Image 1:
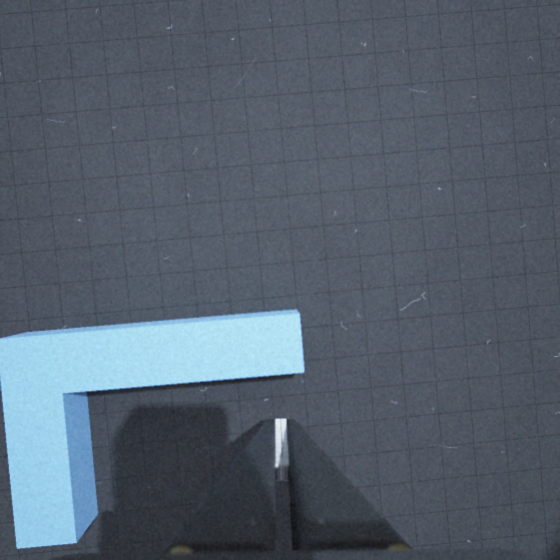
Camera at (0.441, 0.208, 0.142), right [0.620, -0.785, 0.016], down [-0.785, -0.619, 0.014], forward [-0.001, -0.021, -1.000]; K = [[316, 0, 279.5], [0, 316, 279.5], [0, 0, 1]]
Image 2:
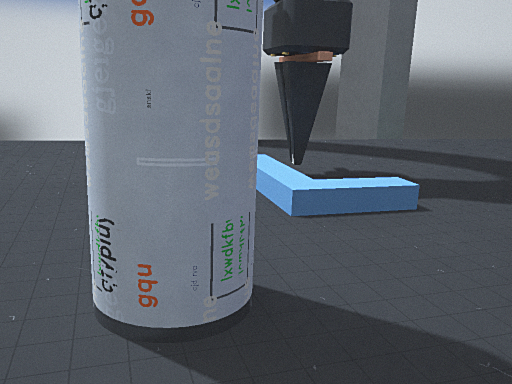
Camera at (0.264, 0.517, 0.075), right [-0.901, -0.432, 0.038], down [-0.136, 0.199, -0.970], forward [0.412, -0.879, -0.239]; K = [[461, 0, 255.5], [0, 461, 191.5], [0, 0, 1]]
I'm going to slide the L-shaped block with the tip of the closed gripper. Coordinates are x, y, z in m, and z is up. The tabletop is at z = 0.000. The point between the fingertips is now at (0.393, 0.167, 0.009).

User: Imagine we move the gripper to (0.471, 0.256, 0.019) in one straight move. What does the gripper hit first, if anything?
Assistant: The L-shaped block

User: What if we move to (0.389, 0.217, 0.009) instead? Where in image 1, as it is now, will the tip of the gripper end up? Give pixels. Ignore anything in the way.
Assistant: (181, 359)
